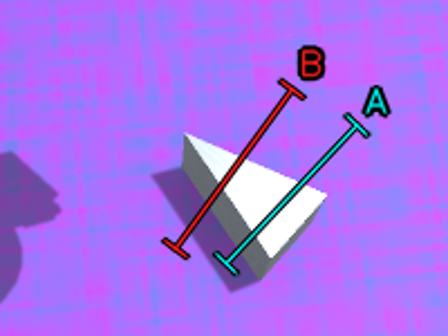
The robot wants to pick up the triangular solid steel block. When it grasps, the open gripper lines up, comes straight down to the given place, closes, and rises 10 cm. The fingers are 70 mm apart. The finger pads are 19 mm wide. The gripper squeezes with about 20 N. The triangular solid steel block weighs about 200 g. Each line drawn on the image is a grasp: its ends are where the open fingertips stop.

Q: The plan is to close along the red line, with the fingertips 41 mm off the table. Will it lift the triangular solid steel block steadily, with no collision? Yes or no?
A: No
